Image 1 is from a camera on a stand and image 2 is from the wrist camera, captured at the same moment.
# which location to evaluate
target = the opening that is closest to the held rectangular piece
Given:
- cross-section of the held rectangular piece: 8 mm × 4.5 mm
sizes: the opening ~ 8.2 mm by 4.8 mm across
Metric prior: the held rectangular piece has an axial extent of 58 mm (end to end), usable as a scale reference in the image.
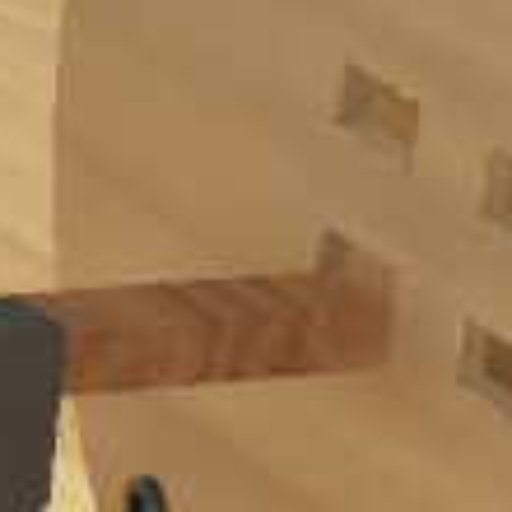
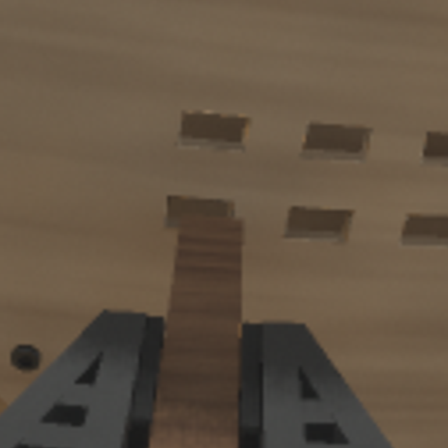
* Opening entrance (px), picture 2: (198, 215)
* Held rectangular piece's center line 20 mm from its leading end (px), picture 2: (204, 312)
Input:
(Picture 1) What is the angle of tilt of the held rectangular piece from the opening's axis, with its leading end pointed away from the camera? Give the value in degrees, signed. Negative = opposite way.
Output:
-4
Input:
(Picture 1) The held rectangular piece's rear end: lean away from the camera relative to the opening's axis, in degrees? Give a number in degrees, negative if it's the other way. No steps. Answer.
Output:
4
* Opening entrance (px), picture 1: (354, 281)
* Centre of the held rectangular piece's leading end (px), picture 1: (359, 318)
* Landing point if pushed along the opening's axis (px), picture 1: (367, 317)
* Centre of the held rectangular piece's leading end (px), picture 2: (210, 231)
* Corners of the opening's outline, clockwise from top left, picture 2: (169, 196), (233, 202), (227, 233), (164, 227)
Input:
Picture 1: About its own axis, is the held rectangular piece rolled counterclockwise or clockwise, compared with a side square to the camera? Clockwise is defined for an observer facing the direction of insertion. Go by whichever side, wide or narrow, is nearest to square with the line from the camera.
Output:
Clockwise
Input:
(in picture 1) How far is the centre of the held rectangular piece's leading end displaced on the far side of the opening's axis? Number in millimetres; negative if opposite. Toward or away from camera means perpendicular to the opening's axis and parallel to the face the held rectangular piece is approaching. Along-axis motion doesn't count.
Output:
-0.6
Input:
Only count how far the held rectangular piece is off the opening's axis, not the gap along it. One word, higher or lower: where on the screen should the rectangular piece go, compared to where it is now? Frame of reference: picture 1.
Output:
higher
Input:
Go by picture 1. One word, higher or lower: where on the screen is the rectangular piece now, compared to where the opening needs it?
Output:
lower
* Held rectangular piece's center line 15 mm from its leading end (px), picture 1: (171, 334)
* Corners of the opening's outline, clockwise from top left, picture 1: (323, 226), (395, 272), (386, 336), (315, 289)
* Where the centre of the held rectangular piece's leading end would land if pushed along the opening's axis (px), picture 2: (210, 228)
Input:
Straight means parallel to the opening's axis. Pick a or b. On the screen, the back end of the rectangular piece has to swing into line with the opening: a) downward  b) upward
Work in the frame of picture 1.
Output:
a
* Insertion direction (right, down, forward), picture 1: [0.83, -0.17, 0.54]
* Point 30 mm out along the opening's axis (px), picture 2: (214, 355)
